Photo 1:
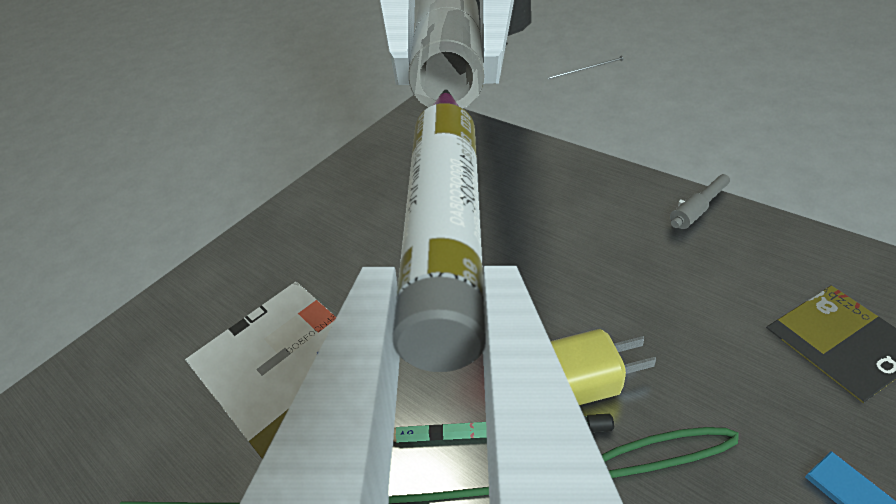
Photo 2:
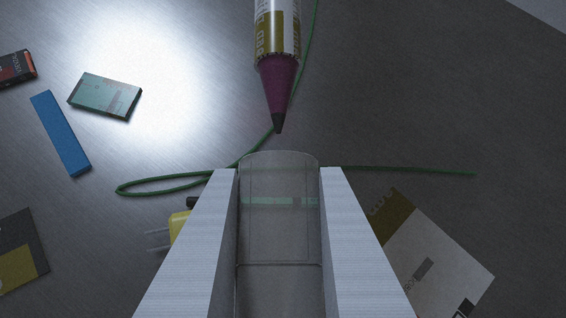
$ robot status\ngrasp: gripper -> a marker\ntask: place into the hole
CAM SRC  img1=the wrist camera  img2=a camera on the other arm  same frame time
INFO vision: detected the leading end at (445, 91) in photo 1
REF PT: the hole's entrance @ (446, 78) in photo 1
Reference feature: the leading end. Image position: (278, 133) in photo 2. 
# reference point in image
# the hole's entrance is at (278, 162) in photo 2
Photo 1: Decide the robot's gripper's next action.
It's lined up and straight, so guide it straight in.
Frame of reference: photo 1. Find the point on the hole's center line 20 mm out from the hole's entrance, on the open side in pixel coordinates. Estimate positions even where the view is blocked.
(445, 107)
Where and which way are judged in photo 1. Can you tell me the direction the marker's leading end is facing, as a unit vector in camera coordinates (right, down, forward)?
[0.01, -0.66, 0.75]
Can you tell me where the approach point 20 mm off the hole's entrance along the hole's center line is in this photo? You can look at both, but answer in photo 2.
(278, 103)
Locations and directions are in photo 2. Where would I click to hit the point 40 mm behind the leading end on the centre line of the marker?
(277, 25)
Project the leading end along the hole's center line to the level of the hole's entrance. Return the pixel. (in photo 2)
(278, 162)
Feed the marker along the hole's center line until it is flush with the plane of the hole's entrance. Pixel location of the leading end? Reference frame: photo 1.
(446, 78)
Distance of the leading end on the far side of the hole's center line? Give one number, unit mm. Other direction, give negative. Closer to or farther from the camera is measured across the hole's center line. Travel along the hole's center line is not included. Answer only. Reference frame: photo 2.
0.0
